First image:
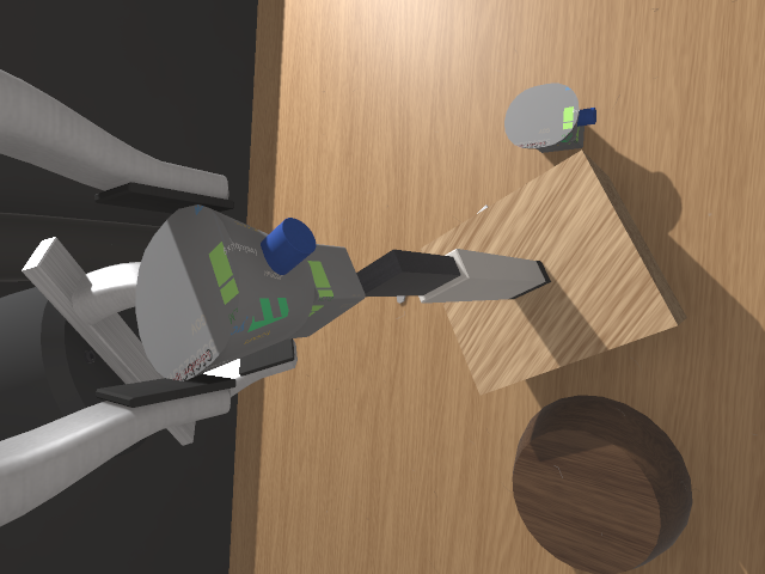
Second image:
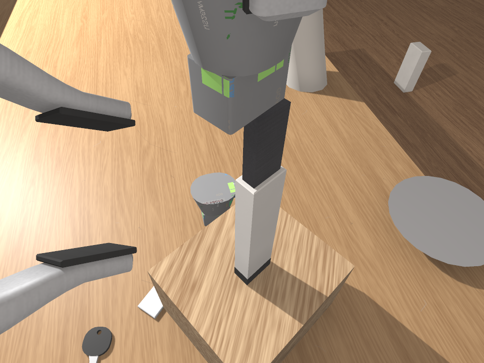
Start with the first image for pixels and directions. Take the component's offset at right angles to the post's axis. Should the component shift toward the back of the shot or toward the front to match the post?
Toward the front

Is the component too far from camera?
Yes

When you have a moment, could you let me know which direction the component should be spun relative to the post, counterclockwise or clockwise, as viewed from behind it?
Clockwise

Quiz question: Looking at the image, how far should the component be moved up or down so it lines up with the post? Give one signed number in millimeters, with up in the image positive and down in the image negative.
+7 mm

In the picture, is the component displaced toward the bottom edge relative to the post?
Yes

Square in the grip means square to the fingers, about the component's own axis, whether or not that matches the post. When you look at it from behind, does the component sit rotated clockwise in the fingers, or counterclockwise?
counterclockwise

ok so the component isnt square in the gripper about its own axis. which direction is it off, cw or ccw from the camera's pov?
ccw
